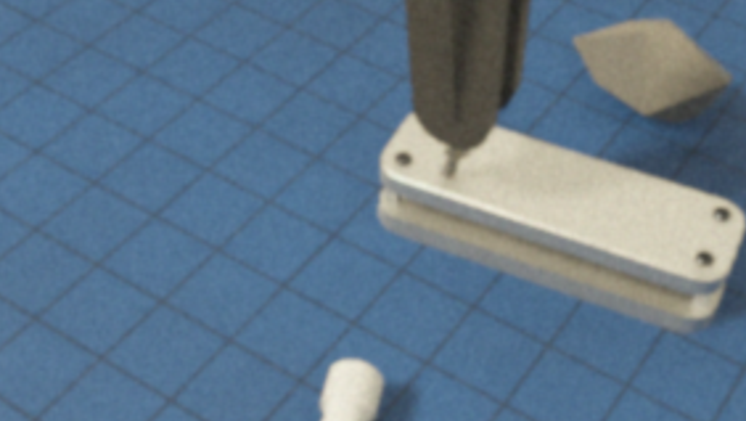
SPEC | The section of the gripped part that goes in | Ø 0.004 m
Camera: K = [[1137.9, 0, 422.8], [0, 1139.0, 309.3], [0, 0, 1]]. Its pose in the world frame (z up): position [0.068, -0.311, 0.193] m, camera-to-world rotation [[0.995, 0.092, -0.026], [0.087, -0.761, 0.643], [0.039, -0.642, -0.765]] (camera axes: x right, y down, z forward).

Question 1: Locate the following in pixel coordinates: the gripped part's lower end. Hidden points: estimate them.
[447, 173]

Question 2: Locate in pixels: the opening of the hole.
[462, 151]

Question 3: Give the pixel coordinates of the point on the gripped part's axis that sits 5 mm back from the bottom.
[451, 158]

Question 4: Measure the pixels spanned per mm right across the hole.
4.4

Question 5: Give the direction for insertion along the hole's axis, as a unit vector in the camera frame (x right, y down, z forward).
[-0.04, 0.64, 0.77]

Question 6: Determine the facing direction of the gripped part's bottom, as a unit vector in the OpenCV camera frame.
[-0.14, 0.56, 0.81]

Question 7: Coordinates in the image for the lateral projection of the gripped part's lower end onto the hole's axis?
[462, 145]

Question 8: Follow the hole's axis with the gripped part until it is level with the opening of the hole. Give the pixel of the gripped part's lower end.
[447, 179]

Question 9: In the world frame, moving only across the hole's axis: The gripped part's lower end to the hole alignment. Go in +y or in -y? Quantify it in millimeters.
+y, 10 mm

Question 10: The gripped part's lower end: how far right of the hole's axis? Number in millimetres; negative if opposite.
-3

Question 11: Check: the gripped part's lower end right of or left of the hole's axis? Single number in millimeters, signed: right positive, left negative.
-3

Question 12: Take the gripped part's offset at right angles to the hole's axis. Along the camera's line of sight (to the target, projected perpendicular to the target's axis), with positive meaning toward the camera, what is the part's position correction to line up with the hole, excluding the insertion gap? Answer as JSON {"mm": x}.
{"mm": -10}

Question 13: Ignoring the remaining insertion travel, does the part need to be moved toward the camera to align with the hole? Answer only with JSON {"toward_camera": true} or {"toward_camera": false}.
{"toward_camera": false}

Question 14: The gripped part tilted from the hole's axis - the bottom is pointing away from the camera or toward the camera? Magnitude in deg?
Hard to tell from this view: somewhere between 18 degrees toward and 10 degrees away. A closer look or another angle would help.

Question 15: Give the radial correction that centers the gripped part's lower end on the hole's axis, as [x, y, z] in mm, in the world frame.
[2.7, 9.7, 0.0]

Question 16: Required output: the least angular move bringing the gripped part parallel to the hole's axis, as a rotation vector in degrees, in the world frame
[-5, -6, 0]
